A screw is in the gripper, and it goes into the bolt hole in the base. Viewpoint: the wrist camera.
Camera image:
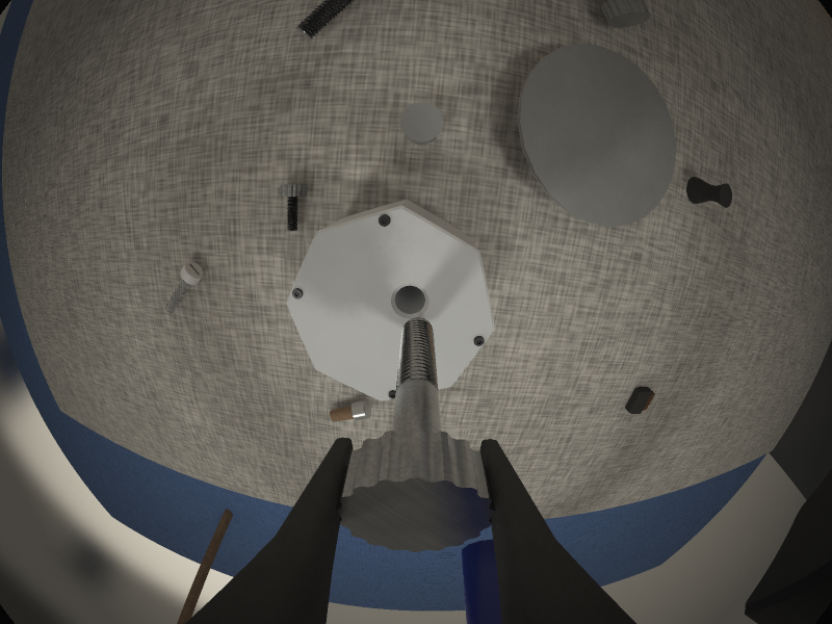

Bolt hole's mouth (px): (409, 301)
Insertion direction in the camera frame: [0.01, -0.39, 0.92]
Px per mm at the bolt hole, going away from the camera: 1.8
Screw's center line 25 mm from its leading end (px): (417, 356)
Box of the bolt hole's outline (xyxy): [394, 286, 425, 315]
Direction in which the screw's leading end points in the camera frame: [0.01, -0.39, 0.92]
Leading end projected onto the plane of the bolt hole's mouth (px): (417, 320)
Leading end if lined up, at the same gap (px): (409, 311)
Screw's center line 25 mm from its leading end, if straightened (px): (417, 356)
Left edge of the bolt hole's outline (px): (394, 300)
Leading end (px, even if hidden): (417, 331)
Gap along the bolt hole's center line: 13 mm

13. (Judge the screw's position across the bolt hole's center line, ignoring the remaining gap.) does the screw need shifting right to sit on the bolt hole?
no

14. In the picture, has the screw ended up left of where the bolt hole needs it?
No

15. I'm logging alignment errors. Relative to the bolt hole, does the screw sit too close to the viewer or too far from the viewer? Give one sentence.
It sits too far from the viewer.

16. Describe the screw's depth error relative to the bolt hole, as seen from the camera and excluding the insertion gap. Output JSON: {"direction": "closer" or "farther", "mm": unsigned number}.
{"direction": "farther", "mm": 11}
